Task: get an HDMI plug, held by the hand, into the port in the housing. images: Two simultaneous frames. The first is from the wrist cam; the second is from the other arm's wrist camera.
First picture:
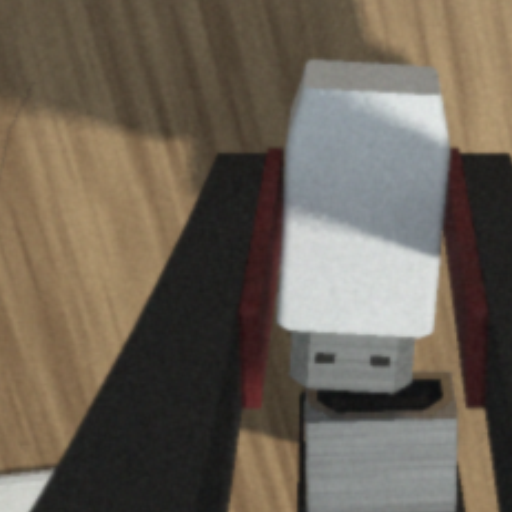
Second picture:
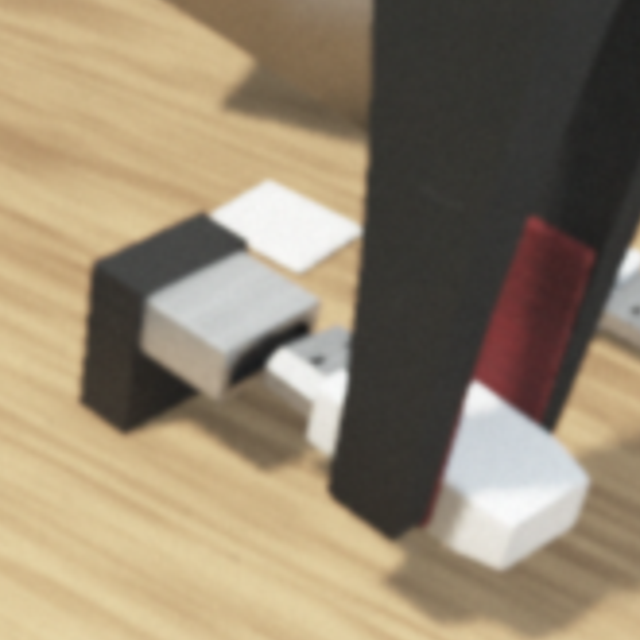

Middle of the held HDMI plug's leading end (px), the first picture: (350, 378)
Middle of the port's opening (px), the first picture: (380, 396)
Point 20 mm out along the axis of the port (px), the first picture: (380, 242)
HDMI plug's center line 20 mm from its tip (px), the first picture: (361, 223)
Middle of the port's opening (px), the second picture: (271, 350)
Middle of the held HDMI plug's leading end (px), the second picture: (306, 349)
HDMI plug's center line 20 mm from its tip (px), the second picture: (428, 438)
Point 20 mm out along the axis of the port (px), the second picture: (399, 436)
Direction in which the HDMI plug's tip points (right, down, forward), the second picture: [-0.64, -0.56, 0.54]
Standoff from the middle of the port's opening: 3 mm
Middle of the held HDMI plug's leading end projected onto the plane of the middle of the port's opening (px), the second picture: (290, 339)
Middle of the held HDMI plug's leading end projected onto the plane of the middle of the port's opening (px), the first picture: (350, 397)

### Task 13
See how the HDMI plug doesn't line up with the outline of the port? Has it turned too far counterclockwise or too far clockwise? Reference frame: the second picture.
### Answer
clockwise

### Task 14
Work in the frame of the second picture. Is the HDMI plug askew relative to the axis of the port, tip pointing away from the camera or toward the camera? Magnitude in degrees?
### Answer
Away, 3°

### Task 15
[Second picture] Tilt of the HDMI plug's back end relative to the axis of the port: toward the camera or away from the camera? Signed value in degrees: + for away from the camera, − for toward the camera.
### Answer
-3

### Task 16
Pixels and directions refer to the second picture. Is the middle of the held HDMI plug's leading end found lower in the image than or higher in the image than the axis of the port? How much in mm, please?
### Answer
Higher, 2 mm

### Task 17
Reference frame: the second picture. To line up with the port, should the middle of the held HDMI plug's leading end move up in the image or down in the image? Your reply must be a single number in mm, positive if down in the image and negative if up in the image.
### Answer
+2

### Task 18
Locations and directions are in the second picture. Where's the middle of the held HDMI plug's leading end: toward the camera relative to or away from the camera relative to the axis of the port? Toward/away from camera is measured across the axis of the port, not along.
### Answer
Away

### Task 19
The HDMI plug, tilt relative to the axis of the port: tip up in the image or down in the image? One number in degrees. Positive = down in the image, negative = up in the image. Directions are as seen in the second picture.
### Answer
-2

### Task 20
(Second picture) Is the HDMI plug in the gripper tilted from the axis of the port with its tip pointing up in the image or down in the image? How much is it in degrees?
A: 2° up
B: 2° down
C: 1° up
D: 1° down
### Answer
A
